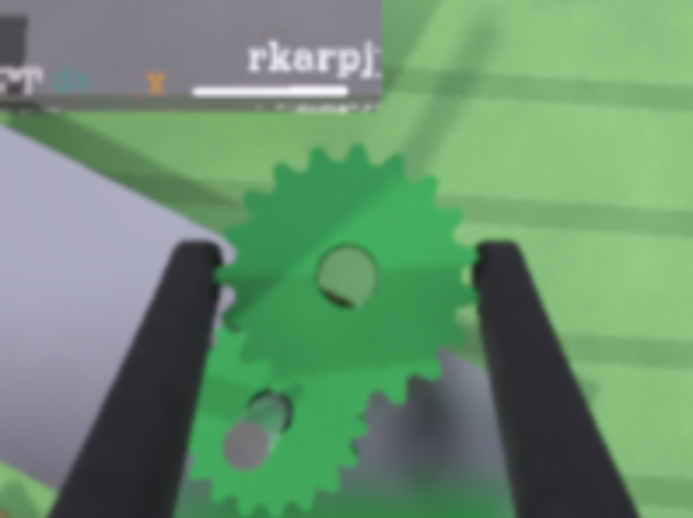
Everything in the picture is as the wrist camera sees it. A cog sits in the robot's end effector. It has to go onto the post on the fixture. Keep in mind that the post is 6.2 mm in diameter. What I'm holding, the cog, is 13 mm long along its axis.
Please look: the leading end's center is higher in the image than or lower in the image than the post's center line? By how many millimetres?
higher, 21 mm

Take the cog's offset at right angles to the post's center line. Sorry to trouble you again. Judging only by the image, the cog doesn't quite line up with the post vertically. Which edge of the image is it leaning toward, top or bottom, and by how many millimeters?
Top, 21 mm

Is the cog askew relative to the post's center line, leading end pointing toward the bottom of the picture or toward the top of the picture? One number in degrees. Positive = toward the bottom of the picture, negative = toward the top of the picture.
0

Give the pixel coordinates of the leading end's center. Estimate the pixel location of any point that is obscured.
(347, 277)

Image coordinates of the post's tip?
(246, 446)

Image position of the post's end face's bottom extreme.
(245, 471)

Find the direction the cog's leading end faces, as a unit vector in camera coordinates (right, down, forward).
[0.00, 0.25, 0.97]

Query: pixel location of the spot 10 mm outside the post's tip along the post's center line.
(239, 455)

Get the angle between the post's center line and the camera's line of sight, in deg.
8°

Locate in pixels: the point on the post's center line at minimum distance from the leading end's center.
(245, 446)

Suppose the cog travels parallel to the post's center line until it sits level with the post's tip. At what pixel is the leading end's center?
(347, 277)

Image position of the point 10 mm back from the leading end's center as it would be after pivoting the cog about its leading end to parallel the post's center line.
(347, 275)

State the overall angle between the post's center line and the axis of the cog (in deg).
0°
